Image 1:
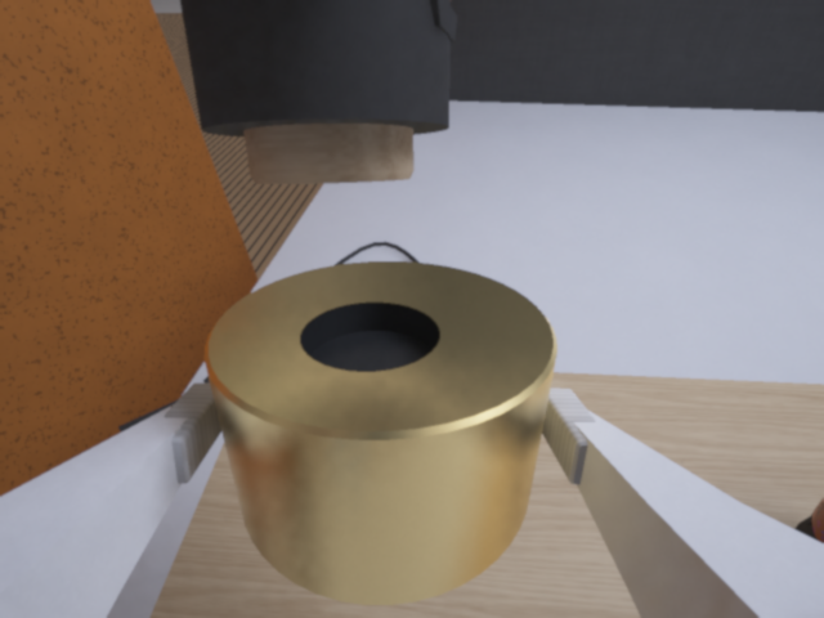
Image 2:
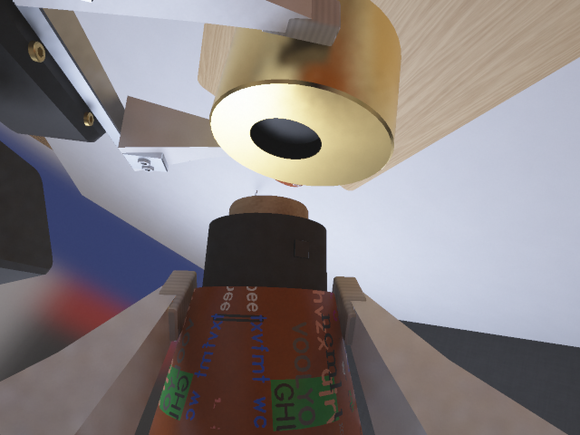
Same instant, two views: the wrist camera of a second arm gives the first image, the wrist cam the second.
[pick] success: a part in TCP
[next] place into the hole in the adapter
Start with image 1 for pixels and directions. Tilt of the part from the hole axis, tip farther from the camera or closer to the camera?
closer
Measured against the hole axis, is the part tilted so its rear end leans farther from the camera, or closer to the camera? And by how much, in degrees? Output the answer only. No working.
8 deg farther
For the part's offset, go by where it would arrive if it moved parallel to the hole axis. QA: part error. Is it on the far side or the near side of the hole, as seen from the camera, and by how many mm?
Near side, 0.7 mm
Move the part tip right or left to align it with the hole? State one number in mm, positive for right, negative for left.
4.7
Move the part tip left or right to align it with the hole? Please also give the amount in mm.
4.7 mm right
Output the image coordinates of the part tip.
(334, 180)
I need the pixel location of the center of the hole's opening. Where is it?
(371, 331)
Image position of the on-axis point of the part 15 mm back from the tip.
(326, 71)
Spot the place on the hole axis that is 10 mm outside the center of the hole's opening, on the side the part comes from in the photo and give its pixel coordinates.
(369, 282)
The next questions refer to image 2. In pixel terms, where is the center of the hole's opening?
(285, 141)
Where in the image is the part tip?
(269, 208)
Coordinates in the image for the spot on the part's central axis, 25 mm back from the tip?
(265, 291)
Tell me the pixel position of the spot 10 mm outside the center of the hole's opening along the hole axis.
(280, 166)
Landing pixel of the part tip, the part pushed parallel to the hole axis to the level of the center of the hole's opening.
(285, 133)
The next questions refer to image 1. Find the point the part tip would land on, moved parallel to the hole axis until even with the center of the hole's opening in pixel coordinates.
(345, 335)
